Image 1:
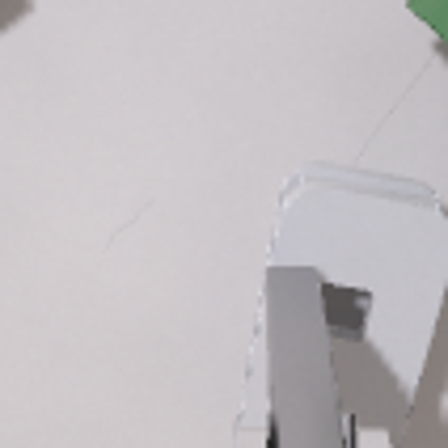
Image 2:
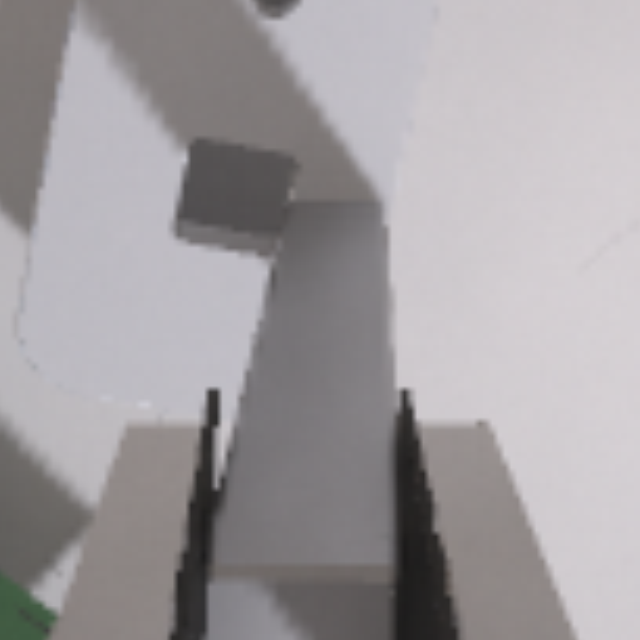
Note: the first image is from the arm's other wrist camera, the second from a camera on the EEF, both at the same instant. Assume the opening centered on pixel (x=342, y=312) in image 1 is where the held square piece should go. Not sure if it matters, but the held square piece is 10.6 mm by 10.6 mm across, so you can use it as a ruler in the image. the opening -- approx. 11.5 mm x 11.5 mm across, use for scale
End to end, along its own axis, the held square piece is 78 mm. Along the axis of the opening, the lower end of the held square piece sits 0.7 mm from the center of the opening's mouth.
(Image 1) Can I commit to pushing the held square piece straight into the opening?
Not yet. Tilt the held square piece's tail end 2° left and 5° closer to the camera, pivoting on its tip. Twist it 10° clockwise, as seen from its tail end. Move the held square piece 10.1 mm right and 6.2 mm farther from the camera. Then push it straight in.
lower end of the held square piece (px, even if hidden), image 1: x=291, y=289
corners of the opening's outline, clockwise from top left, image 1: x=320, y=281, x=375, y=291, x=362, y=342, x=309, y=332
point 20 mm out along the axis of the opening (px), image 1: x=347, y=351
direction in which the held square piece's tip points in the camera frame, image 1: [0.00, -0.51, 0.86]
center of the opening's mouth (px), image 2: x=234, y=198
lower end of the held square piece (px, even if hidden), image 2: x=335, y=248
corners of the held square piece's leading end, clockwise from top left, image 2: x=291, y=204, x=381, y=206, x=378, y=292, x=289, y=291
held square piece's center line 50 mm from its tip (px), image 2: x=318, y=442
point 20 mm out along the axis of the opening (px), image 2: x=223, y=266
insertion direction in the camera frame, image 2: [-0.09, -0.19, 0.98]
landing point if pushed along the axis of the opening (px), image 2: x=335, y=246
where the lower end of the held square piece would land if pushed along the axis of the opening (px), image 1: x=291, y=288
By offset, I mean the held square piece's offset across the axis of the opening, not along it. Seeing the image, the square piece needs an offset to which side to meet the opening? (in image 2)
The left
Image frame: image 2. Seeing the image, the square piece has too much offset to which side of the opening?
The right
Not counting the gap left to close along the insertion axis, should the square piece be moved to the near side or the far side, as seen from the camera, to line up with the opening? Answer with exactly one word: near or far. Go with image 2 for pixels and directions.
near
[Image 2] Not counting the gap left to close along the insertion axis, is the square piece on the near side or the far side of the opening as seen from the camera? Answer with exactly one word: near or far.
far
